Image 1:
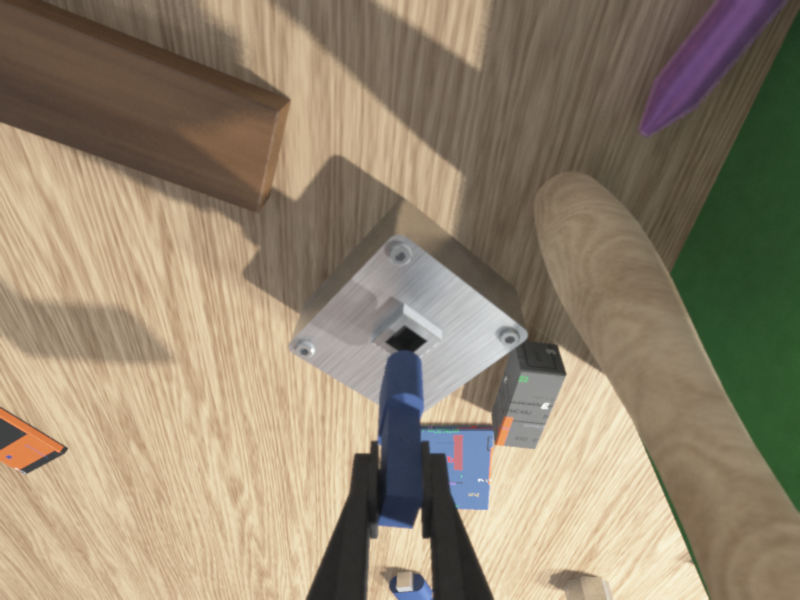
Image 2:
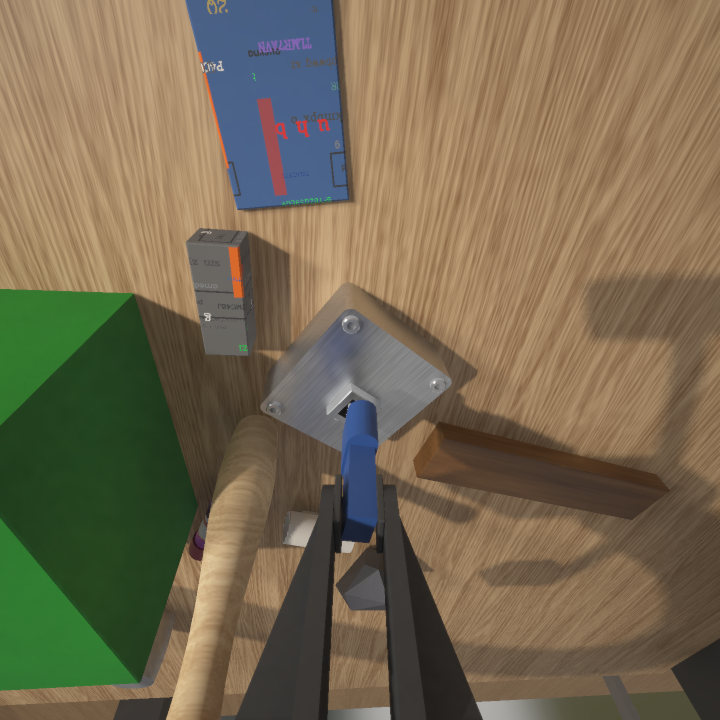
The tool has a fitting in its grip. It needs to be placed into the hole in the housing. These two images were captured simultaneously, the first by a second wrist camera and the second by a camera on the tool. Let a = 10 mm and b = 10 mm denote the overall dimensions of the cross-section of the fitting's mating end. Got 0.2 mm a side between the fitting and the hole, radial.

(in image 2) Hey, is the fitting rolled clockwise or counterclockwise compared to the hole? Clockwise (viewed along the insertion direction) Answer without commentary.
Counterclockwise

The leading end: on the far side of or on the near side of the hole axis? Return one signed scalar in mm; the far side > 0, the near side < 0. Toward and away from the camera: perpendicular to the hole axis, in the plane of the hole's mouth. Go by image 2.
-5.2

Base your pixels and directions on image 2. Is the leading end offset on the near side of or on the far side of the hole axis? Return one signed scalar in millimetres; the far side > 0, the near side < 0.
-5.2
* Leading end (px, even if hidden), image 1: (399, 367)
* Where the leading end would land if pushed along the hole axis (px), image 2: (358, 402)

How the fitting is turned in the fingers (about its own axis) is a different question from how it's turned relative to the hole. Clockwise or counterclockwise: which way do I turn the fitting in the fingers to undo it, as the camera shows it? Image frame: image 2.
counterclockwise

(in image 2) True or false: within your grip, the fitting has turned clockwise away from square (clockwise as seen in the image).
True

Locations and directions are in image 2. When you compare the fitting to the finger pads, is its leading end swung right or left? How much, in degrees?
0°
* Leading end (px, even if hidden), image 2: (359, 413)
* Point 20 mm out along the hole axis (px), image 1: (402, 385)
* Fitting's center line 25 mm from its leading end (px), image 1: (399, 428)
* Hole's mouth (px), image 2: (354, 411)
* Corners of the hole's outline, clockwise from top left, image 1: (384, 342), (404, 324), (428, 341), (407, 357)
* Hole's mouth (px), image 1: (406, 341)
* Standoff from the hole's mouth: 6.7 mm
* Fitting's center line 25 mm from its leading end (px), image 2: (359, 462)

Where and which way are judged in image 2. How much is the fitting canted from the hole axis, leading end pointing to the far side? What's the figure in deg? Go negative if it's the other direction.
0
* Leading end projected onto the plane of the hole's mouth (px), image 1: (401, 353)
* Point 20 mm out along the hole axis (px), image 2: (356, 447)

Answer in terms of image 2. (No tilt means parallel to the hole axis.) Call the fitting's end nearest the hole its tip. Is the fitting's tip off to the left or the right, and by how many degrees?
The right, 4°

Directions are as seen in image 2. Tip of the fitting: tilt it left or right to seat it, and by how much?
Left by 4°
